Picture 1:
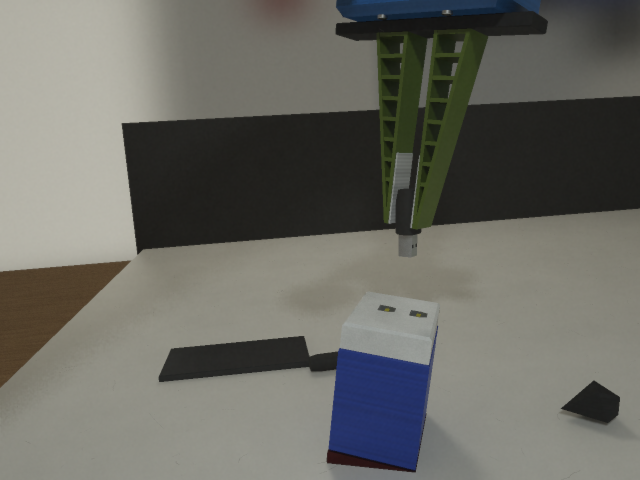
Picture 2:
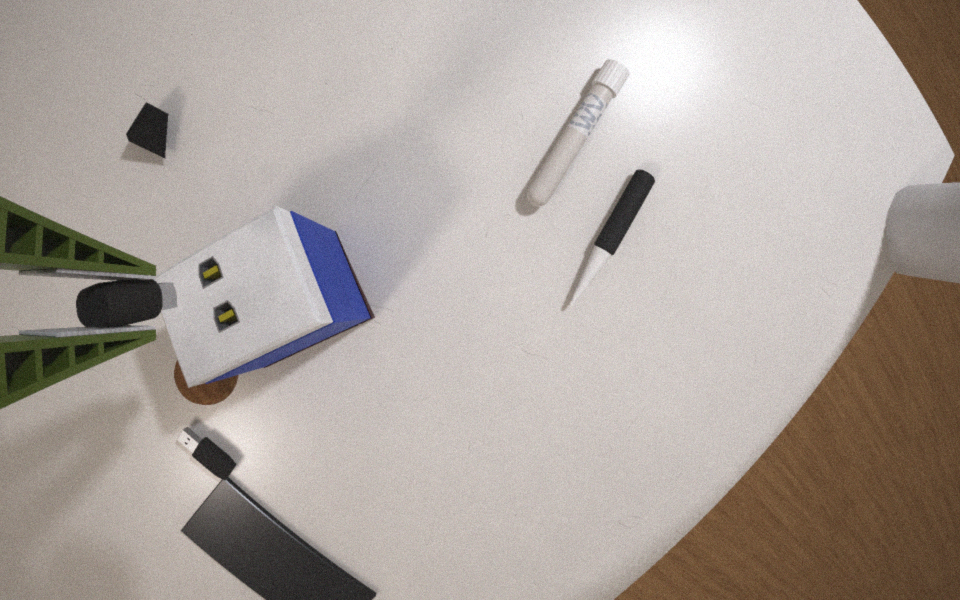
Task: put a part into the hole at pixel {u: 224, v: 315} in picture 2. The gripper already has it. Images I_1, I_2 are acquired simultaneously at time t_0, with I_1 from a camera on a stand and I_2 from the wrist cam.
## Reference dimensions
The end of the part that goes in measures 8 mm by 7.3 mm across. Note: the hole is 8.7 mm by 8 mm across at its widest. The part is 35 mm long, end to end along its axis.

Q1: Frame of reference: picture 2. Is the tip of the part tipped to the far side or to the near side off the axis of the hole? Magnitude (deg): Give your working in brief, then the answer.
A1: If it were straight, the part would be seen about 37° from end-on
It's seen about 35° from end-on
Its rear end leans 37 - 35 = 2° to the near side, so its tip points to the far side
Final answer: Far side, 2°
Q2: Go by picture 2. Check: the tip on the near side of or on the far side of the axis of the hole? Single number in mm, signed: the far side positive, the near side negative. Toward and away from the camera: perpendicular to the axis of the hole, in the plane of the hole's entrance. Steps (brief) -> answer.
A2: Picture 2: tip at [166, 294], hole at [224, 315]
Picture 1: tip at [408, 255], hole at [387, 308]
Let g be the gap along the axis, d the offset away from picture 2's camera, and s the offset downward in picture 2
s ≈ -7.0 mm
In picture 2 it looks 18.3 mm out along the axis: 0.5 g + 0.86 d + 0.03 s = 18.3
In picture 1 it looks 29.1 mm out along the axis: 0.95 g + 0.27 d + 0.16 s = 29.1
Solving: g = 30.8 mm, d = 3.6 mm
Final answer: 3.6
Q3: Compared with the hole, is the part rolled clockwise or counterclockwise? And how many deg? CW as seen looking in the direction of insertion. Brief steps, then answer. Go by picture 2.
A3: Across its tip, its midline runs from [166, 282] to [167, 306]
Matched to the hole, that would run from [162, 283] to [171, 305]
So it's rolled about 24° clockwise
Final answer: Clockwise, 24°
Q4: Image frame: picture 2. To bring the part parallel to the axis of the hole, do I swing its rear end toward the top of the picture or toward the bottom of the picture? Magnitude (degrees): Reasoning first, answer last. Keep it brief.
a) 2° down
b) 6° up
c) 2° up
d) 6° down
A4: Tip at [166, 294]
30 mm back along its center line: [104, 305]
If it were straight, that would be at [100, 293]
The difference has a component of 12.6 px toward the bottom of the picture
At about 4.06 px/mm, that's 12.6 / 4.06 = 3.1 mm
Its rear end leans asin(3.1 / 30) = 6° that way, so its tip points toward the top of the picture
Final answer: b
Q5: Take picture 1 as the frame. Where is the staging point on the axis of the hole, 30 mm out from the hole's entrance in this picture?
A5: [393, 255]
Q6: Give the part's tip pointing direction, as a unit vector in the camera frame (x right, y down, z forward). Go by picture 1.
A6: [0.02, 0.98, 0.18]
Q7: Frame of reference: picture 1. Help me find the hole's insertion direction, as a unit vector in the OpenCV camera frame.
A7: [-0.09, 0.97, 0.21]
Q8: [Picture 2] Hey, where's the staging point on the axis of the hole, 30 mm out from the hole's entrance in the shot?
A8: [177, 318]
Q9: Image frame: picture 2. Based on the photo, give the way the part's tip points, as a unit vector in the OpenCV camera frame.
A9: [-0.04, -0.10, 0.99]
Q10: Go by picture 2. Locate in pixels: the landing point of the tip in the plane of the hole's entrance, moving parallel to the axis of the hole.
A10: [216, 296]
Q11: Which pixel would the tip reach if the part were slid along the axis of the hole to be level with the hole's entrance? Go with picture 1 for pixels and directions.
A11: [401, 311]
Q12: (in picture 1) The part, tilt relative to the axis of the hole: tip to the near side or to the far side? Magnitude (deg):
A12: Near side, 1°
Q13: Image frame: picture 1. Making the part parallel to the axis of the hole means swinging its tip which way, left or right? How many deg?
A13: Left, 6°
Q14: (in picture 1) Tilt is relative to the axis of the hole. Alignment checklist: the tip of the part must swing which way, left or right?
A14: left
